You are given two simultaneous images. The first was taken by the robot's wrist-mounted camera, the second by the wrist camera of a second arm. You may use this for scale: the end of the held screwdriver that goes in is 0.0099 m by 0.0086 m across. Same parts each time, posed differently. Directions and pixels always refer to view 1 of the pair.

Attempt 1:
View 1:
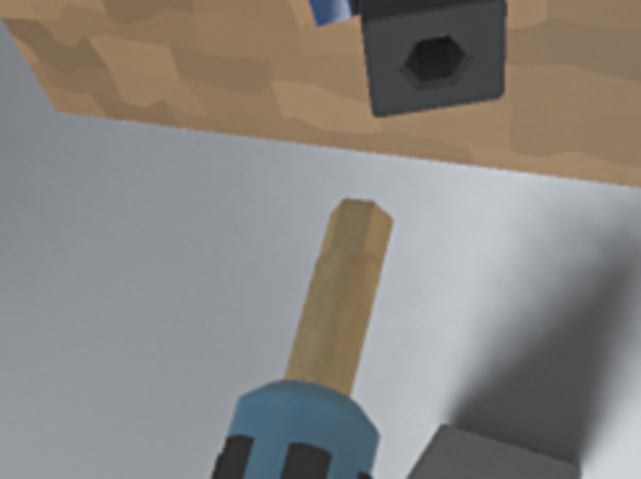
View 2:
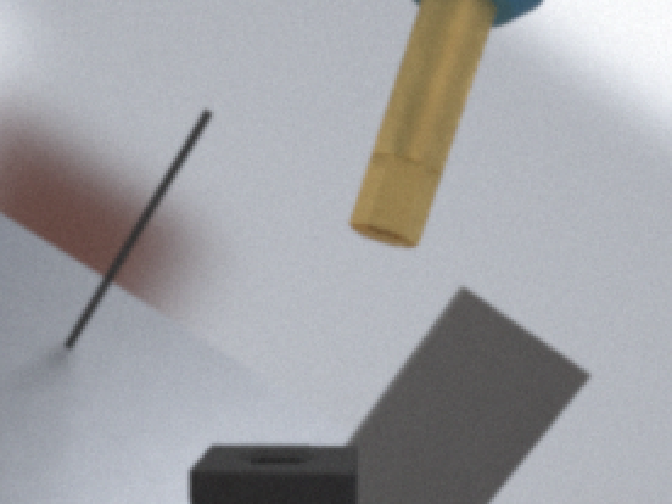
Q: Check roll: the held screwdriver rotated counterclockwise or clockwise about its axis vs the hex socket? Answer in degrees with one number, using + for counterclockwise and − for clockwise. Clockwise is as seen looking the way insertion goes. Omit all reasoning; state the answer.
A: +0.4
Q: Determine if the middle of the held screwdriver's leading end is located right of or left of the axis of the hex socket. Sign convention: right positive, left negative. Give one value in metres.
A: -0.014
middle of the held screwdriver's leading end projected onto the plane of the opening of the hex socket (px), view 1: (349, 74)
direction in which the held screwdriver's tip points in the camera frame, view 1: [0.26, -0.90, 0.35]

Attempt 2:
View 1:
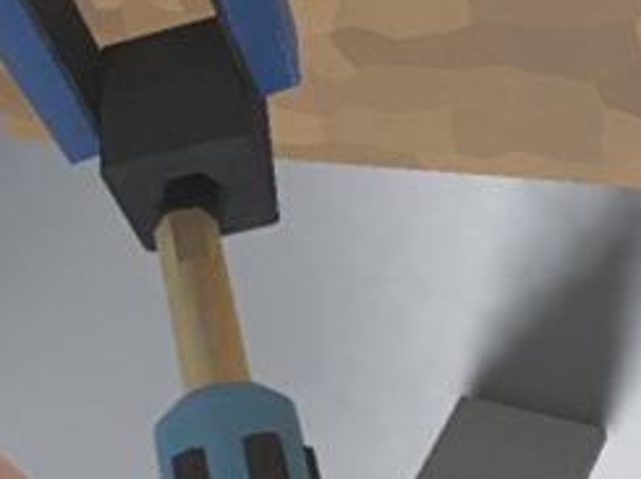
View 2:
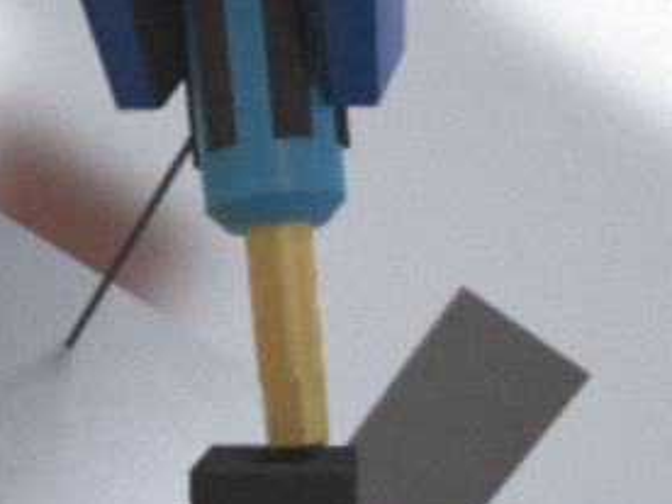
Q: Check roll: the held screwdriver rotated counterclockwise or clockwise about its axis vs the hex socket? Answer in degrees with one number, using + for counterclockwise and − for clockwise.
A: -14.4
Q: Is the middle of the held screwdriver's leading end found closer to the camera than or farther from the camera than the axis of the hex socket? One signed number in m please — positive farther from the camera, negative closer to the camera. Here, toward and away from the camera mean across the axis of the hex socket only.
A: +0.005
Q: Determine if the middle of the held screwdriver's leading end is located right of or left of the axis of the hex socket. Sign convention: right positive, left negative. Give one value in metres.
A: -0.001
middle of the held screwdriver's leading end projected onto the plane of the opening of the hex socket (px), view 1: (184, 219)
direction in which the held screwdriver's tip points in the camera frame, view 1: [-0.19, -0.88, 0.43]
